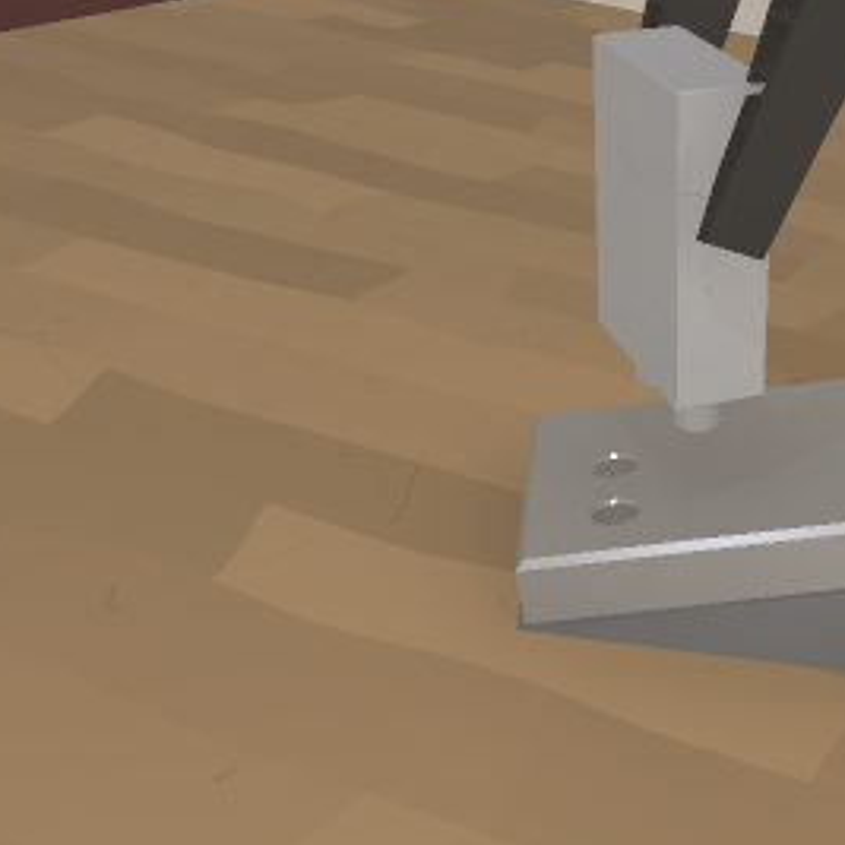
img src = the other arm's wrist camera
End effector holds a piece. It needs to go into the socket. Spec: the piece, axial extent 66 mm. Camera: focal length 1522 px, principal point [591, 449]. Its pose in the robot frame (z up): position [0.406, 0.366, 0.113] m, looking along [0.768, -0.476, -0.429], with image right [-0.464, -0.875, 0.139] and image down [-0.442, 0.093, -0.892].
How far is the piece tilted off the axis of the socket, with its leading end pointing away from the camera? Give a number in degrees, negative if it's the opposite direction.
4
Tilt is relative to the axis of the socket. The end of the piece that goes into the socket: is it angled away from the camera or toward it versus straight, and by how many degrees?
Away from the camera, 4°
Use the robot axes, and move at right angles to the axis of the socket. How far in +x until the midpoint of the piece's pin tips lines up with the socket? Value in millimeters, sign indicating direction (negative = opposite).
1.6
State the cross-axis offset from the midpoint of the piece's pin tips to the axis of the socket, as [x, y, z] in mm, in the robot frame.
[1.6, 14.2, -3.8]
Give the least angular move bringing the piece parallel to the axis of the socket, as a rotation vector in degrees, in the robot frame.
[-4, 6, -1]
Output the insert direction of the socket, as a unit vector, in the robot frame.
[-0.13, -0.24, -0.96]
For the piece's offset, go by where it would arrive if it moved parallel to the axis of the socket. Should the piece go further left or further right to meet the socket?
left
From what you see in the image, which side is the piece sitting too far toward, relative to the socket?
The right
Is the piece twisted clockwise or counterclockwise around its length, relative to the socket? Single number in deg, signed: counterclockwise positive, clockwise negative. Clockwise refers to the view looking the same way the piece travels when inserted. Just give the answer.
20
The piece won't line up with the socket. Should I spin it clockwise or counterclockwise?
Spin it 20° clockwise.
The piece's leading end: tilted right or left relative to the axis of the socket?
left
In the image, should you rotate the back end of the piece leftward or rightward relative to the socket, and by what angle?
Leftward, 7°
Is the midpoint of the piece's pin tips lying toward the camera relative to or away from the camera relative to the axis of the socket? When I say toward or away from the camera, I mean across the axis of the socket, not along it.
away
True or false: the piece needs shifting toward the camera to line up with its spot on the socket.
True
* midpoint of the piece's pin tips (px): [676, 401]
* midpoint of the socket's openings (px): [614, 487]
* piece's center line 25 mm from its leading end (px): [677, 279]
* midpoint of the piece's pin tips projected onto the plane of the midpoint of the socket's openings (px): [685, 466]
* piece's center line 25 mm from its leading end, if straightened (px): [661, 277]
